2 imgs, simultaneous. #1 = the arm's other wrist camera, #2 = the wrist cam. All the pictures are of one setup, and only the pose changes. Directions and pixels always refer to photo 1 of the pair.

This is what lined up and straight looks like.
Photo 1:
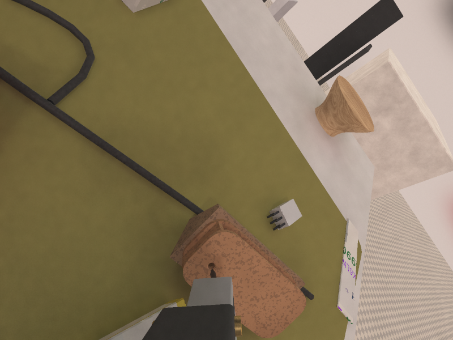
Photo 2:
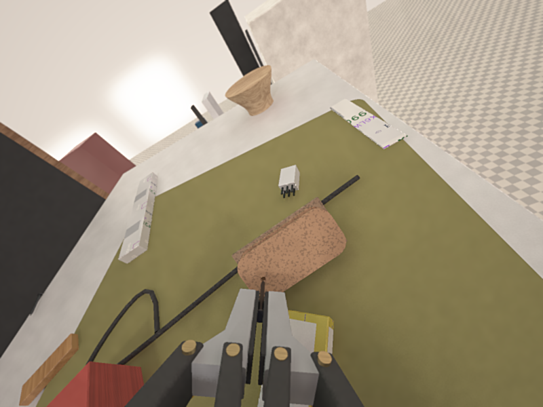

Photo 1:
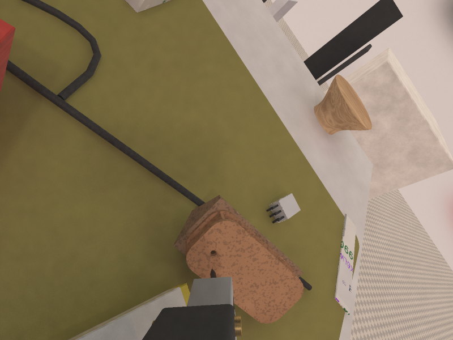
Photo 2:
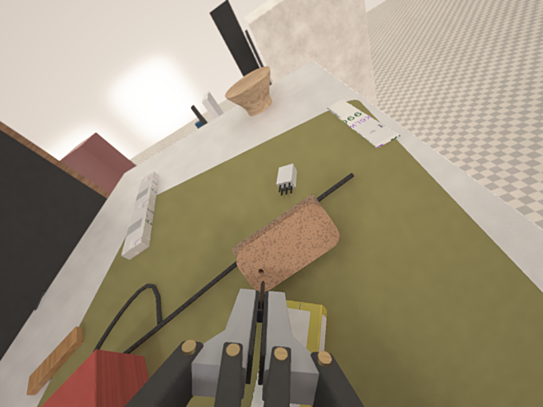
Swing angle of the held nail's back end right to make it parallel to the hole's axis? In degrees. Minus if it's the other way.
0
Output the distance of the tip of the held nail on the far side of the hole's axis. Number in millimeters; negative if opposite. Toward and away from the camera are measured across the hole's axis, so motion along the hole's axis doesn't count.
2
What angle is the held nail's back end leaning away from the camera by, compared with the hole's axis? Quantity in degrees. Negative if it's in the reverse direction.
0
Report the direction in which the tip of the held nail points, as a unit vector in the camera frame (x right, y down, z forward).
[-0.17, -0.24, 0.96]
